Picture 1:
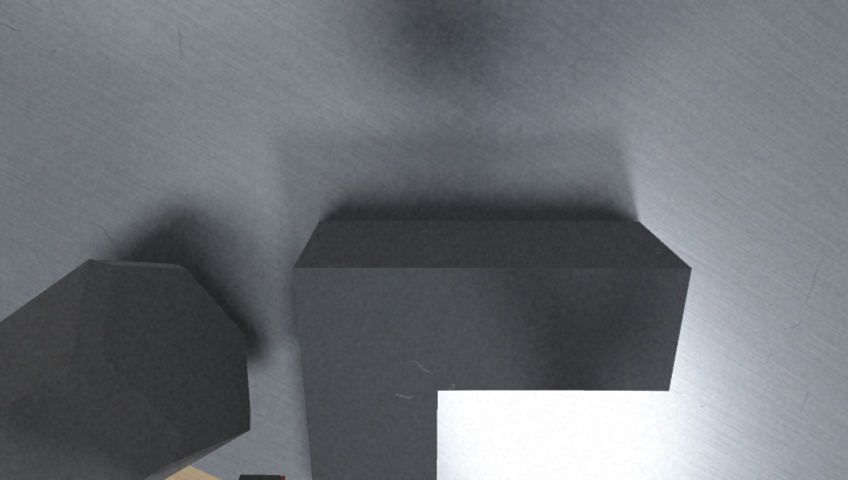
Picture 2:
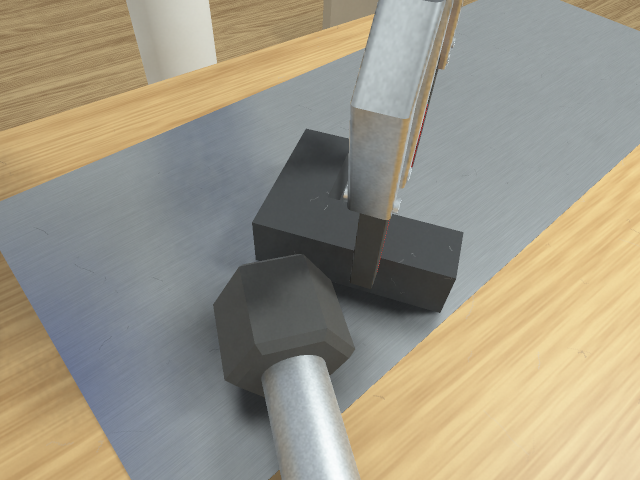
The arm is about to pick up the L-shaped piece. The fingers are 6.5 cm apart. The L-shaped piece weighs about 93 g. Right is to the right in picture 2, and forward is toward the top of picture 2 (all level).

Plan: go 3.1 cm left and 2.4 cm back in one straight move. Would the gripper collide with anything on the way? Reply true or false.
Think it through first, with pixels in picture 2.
Path of the gripper's tip: [385, 215] to [319, 254]
Height above the table: 2.6 cm to 2.6 cm
After 1.0 cm, a finger hits the dumbbell at [331, 294].
Answer: true
